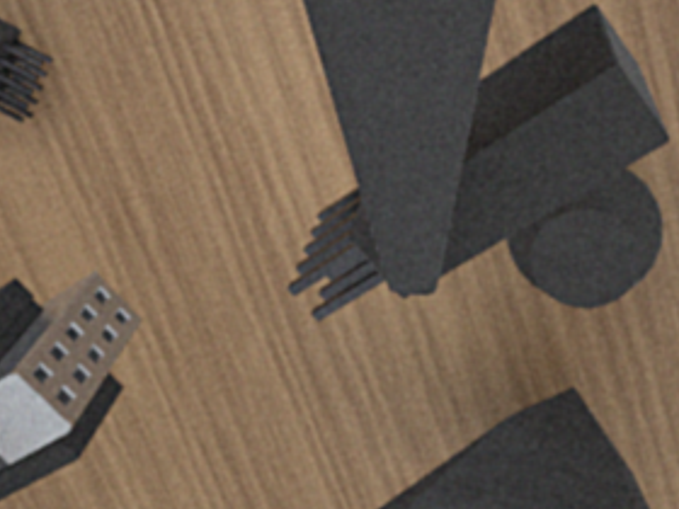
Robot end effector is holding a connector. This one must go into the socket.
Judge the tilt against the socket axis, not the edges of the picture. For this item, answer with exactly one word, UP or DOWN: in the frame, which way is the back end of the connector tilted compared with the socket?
UP
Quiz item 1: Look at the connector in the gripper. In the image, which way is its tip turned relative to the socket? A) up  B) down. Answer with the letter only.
B
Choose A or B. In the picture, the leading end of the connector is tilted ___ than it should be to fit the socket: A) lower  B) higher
A
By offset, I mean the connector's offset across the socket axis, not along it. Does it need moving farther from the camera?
No.
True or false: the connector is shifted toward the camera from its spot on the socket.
False
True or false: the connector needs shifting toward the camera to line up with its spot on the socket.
True
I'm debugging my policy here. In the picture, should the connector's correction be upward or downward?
Upward
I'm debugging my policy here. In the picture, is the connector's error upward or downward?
Downward
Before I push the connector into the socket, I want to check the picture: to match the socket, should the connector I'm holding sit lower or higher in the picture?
higher
